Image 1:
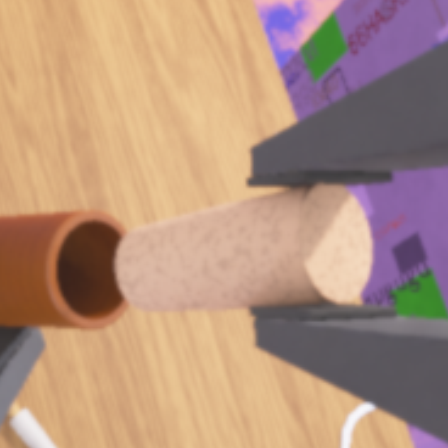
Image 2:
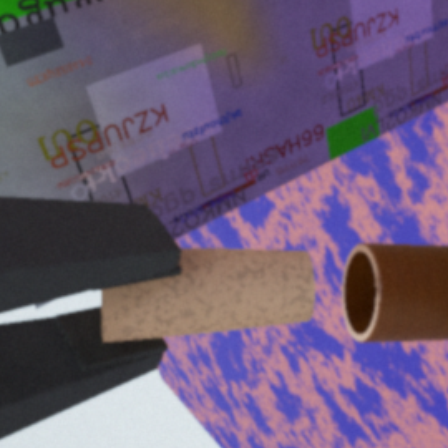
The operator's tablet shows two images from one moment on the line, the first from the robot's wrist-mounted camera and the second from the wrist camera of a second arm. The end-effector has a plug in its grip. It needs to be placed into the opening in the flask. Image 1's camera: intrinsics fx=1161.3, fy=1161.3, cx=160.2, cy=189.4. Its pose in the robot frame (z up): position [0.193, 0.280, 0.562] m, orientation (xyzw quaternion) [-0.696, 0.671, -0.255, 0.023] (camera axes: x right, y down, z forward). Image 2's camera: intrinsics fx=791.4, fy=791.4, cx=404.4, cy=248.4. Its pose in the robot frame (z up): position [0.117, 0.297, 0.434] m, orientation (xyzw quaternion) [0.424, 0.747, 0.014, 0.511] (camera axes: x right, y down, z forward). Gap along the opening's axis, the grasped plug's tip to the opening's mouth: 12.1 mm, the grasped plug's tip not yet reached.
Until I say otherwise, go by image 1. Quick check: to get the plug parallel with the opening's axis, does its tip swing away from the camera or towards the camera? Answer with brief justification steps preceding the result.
Tip at [146, 269]
30 mm back along its center line: [274, 250]
If it were straight, that would be at [270, 268]
The difference has a component of 4.9 px away from the camera
At about 3.99 px/mm, that's 4.9 / 3.99 = 1.2 mm
Its back end leans asin(1.2 / 30) = 2° that way, so its tip points towards the camera
Answer: Away
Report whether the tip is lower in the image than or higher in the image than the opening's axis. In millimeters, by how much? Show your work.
Tip at [146, 269], opening at [95, 269]
Gap along the axis ≈ 12.1 mm
Pushed straight in, it lands at [103, 269]
Its miss has a component of 0.0 px up in the image
Scale that way ≈ 5.26 px/mm
Offset = 0.0 / 5.26 = 0.0 mm
Answer: 0.0 mm
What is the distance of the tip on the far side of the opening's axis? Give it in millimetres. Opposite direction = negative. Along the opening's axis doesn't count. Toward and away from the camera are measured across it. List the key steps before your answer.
Image 1: tip at [146, 269], opening at [95, 269]
Image 2: tip at [306, 286], opening at [359, 292]
Let g be the gap along the axis, d the offset away from image 1's camera, and s the offset downward in image 1
s ≈ 0.0 mm
In image 1 it looks 9.5 mm out along the axis: 0.65 g + 0.76 d = 9.5
In image 2 it looks 11.8 mm out along the axis: 0.92 g + 0.29 d - 0.25 s = 11.8
Solving: g = 12.2 mm, d = 2.1 mm
Answer: +2.1
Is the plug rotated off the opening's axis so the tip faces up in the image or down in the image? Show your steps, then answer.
Tip at [146, 269]
30 mm back along its center line: [274, 250]
If it were straight, that would be at [270, 268]
The difference has a component of 17.7 px up in the image
At about 6.06 px/mm, that's 17.7 / 6.06 = 2.9 mm
Its back end leans asin(2.9 / 30) = 6° that way, so its tip points down in the image
Answer: Down
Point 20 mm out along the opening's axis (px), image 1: [168, 269]
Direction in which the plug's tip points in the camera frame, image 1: [-0.71, 0.15, 0.69]
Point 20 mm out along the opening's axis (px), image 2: [274, 292]
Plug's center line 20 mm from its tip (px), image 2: [215, 290]
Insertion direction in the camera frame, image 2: [0.90, 0.03, 0.44]
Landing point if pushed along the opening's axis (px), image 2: [356, 286]
